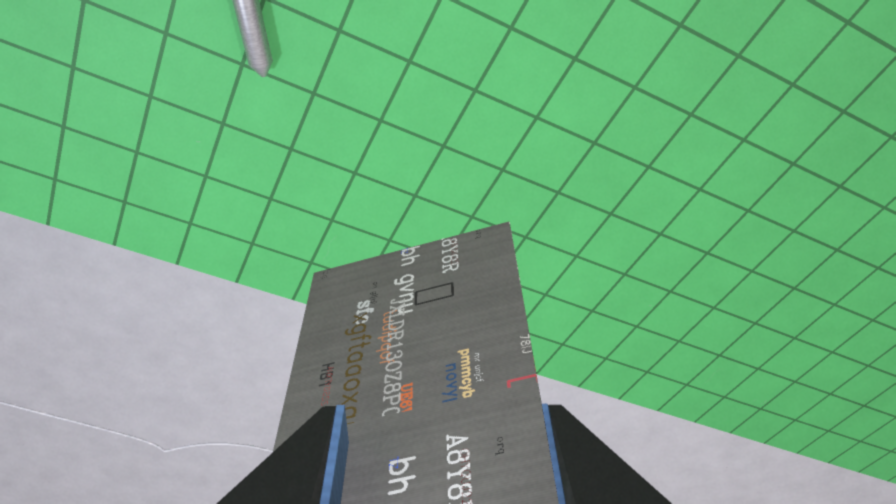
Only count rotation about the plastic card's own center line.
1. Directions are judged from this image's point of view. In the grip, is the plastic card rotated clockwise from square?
no

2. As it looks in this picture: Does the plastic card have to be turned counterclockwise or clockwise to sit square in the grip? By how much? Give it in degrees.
16.8° clockwise

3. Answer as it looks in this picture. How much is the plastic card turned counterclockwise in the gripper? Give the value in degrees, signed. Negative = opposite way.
16.8

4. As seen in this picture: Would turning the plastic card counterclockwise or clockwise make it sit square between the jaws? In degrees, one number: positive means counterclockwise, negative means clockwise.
-16.8
